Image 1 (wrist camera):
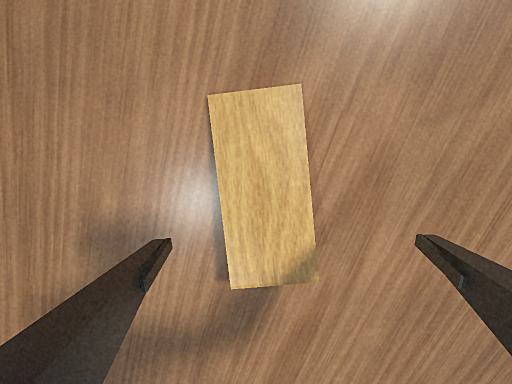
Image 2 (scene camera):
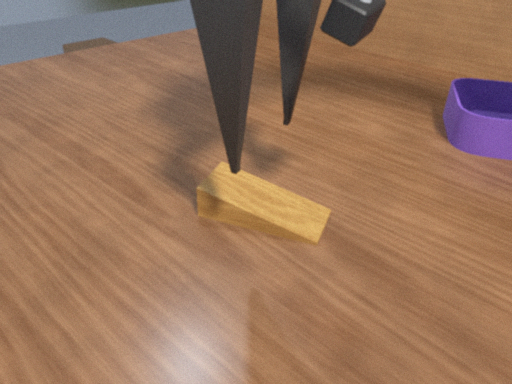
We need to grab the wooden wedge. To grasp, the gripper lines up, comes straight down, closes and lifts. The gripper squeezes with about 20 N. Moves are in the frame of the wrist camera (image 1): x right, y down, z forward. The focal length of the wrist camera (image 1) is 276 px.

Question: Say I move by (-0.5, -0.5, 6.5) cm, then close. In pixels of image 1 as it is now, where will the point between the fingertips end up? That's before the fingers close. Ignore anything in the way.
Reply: (270, 213)

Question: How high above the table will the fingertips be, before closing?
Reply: 1.2 cm

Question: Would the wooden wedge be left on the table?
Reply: No

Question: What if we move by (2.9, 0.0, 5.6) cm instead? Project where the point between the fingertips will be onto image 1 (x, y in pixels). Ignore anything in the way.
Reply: (329, 223)

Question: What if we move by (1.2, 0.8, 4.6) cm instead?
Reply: (303, 240)
